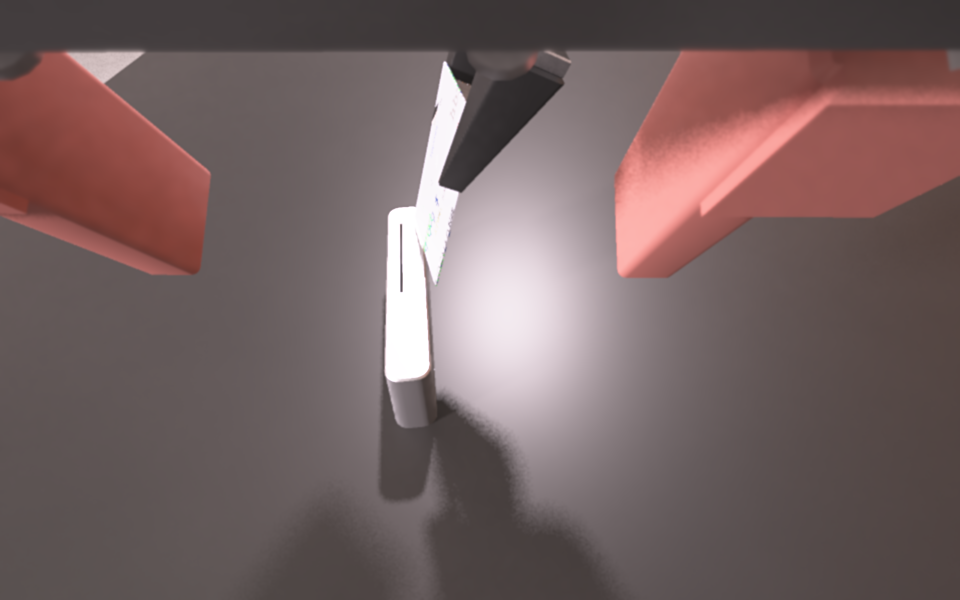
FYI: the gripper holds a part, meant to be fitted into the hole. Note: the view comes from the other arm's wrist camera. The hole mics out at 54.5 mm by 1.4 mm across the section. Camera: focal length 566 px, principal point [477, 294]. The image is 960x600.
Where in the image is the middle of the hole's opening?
[401, 255]

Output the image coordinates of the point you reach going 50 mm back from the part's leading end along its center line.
[443, 165]

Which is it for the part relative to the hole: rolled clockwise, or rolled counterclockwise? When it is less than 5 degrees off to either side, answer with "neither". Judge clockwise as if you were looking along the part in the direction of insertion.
Counterclockwise

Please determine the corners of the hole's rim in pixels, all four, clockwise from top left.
[399, 224], [402, 224], [402, 290], [399, 290]

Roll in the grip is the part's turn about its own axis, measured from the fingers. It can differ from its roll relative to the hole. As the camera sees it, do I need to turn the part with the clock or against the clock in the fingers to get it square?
with

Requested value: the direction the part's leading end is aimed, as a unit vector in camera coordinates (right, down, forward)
[-0.23, 0.71, 0.67]

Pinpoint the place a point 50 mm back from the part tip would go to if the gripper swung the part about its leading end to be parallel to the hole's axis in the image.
[414, 164]

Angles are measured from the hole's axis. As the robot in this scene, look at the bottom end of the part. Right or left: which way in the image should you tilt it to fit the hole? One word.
right

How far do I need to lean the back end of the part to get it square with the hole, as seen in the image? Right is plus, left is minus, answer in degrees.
-15°

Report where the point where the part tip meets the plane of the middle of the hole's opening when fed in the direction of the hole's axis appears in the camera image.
[425, 253]

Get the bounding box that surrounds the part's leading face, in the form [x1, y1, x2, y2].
[414, 218, 436, 284]

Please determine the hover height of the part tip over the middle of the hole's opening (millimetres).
3 mm

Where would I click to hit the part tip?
[425, 249]
